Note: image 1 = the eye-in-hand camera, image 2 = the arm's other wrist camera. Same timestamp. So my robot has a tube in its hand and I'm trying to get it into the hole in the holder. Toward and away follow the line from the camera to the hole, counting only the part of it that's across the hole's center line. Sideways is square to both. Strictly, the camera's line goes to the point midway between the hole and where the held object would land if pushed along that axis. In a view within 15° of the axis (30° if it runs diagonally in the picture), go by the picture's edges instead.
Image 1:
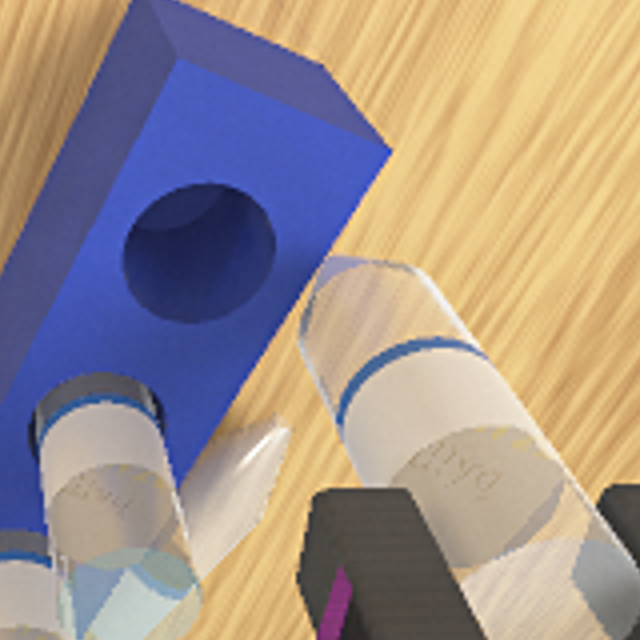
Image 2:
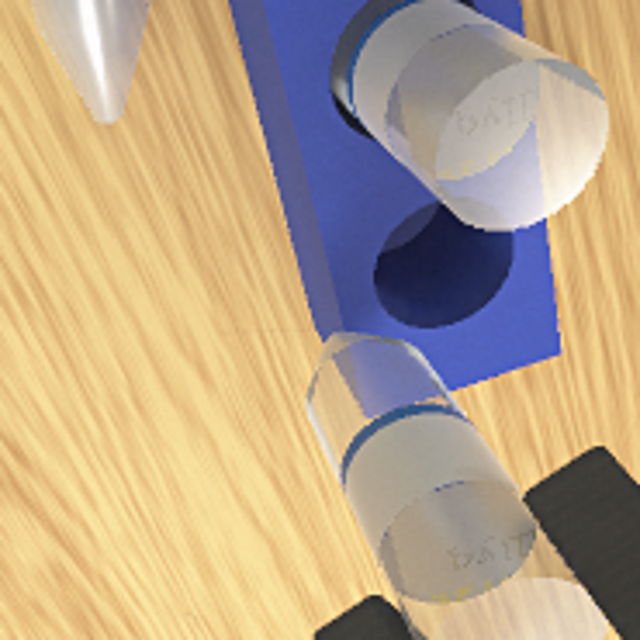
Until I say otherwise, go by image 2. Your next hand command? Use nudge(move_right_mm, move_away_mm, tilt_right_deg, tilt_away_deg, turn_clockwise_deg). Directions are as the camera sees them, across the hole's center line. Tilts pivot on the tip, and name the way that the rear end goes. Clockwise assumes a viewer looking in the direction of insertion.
nudge(20.3, 0.2, 0, 0, 0)
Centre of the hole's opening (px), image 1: (198, 255)
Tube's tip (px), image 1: (336, 269)
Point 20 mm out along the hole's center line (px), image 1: (223, 320)
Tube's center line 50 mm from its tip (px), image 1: (450, 463)
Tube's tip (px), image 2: (339, 344)
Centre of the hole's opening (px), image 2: (443, 265)
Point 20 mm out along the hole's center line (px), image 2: (489, 317)
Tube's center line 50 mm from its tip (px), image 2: (438, 512)
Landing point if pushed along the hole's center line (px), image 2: (336, 339)
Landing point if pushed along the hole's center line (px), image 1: (333, 263)
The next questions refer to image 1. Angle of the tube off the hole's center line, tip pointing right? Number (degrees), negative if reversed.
0
